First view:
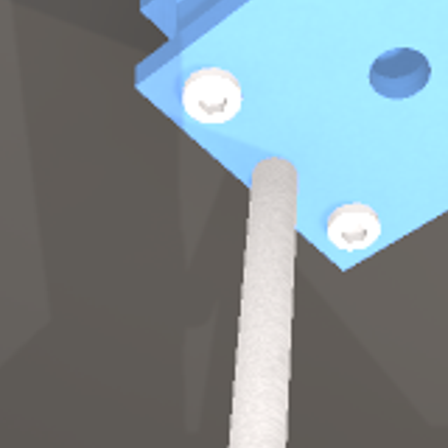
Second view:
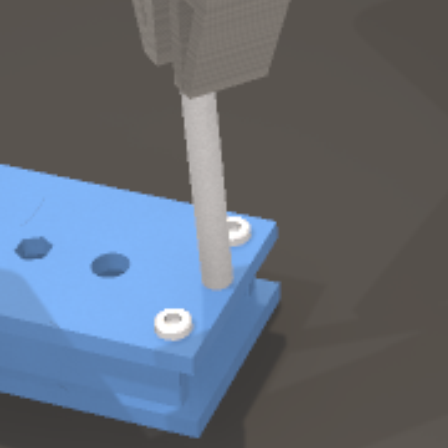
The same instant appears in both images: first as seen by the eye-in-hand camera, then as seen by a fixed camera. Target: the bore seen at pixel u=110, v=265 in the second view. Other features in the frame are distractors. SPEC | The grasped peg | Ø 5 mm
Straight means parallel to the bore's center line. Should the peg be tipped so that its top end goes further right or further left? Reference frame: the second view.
right
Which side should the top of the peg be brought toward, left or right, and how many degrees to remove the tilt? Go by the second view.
Right, 2°
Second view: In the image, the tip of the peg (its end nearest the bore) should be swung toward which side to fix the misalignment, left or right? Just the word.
left
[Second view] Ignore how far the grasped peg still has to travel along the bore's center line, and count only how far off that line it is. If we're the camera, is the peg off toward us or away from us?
toward us
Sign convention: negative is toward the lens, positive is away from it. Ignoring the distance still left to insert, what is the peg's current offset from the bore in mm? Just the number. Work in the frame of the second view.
-6.5
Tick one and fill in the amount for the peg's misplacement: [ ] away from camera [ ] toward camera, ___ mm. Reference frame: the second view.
Toward camera, 6.5 mm
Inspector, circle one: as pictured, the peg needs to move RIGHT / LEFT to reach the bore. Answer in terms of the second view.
Left
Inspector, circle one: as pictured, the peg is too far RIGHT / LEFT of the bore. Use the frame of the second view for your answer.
Right
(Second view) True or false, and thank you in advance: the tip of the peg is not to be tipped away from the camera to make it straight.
True
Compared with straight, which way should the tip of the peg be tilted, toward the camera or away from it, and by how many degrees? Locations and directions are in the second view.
Toward the camera, 5°
